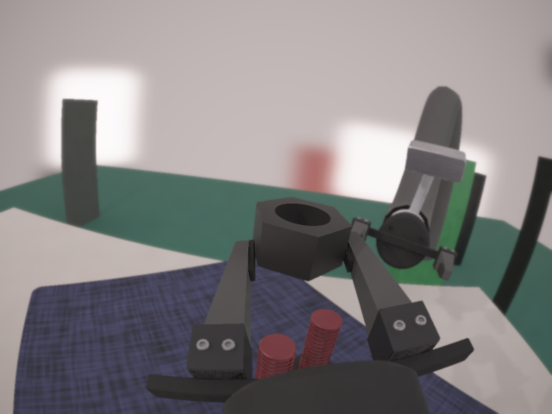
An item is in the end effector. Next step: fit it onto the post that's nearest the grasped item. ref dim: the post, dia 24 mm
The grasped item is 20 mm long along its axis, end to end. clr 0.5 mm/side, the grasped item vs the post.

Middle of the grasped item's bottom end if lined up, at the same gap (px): (293, 246)

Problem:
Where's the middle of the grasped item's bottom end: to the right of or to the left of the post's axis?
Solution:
Right

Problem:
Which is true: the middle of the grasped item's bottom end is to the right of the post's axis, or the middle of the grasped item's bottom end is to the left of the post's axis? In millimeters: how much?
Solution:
Right, 1.4 mm

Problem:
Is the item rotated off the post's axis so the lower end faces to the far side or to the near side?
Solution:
Far side
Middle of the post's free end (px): (278, 345)
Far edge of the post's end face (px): (280, 334)

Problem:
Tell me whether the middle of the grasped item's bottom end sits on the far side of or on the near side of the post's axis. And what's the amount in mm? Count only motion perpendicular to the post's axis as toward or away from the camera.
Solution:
Near side, 8.2 mm
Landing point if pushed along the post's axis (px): (278, 355)
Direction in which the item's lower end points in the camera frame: [-0.13, 0.93, 0.33]
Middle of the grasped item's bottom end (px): (295, 253)
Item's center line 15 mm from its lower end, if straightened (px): (300, 224)
